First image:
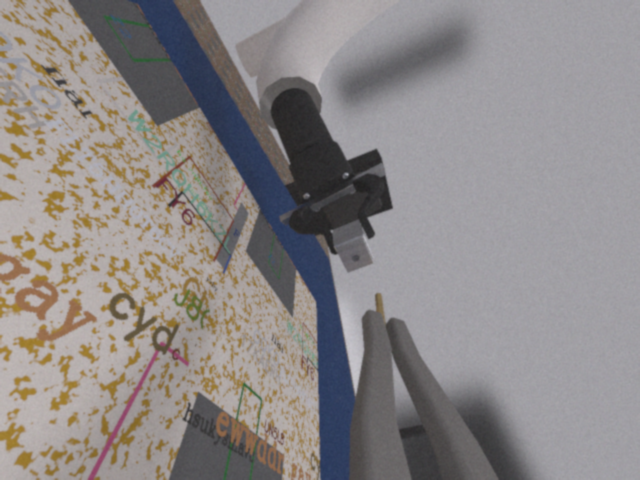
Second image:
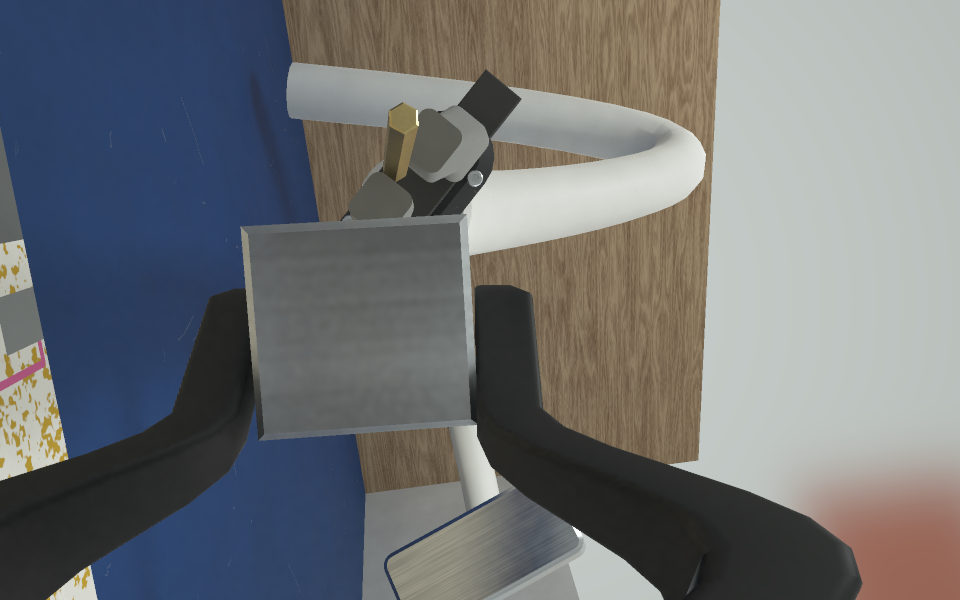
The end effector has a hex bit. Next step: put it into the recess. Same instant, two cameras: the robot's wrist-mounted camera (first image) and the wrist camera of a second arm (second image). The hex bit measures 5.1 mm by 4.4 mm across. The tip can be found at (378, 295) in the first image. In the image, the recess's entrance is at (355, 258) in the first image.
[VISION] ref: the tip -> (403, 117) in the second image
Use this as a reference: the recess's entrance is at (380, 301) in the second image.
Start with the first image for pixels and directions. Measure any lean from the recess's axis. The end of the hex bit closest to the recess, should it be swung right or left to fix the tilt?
It should be swung left.

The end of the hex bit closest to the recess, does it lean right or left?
It leans right.

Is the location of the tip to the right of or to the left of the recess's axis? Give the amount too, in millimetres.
8.3 mm right

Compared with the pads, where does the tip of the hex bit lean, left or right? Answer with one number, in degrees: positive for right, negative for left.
9

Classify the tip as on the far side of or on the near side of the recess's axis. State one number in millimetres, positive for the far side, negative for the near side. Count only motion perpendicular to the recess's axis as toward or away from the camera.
25.9

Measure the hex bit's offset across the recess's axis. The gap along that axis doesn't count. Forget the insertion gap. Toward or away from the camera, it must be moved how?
Toward the camera

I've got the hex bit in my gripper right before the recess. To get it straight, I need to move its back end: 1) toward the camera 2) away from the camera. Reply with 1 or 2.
2

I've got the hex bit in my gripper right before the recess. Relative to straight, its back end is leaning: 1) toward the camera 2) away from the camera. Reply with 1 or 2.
1
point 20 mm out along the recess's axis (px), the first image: (359, 276)
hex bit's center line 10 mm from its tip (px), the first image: (379, 304)
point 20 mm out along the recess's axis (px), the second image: (387, 291)
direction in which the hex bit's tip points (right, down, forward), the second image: [0.15, -0.06, -0.99]
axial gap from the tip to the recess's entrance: 12.0 mm
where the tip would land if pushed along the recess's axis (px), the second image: (401, 104)
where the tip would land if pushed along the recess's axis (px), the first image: (375, 284)

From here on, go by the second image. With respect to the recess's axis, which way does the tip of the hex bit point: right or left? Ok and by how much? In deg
5° right

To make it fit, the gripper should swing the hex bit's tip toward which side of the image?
Left
